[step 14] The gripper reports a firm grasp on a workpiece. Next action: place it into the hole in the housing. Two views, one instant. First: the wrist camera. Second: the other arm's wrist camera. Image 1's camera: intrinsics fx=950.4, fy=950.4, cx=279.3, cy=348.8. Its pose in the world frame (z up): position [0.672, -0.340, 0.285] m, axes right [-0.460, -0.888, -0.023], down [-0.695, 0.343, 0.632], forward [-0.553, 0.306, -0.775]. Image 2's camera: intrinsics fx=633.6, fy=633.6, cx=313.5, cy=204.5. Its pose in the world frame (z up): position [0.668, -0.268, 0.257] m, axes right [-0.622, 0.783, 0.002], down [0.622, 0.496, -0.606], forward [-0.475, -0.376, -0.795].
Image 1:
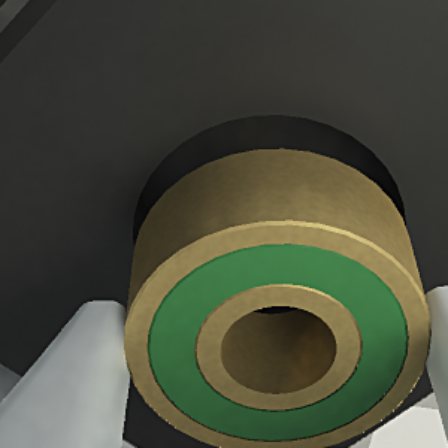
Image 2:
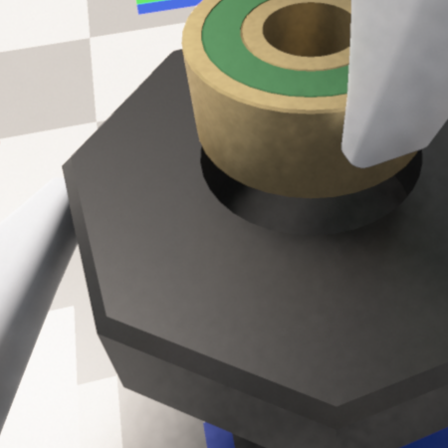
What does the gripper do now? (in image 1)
It's lined up and straight, so push it straight in.
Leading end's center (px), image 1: (273, 272)
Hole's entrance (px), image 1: (270, 239)
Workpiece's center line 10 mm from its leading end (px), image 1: (276, 327)
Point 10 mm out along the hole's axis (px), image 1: (273, 289)
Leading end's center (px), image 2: (311, 114)
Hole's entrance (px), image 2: (311, 149)
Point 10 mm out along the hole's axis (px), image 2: (311, 96)
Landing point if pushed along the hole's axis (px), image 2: (311, 148)
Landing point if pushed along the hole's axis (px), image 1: (270, 240)
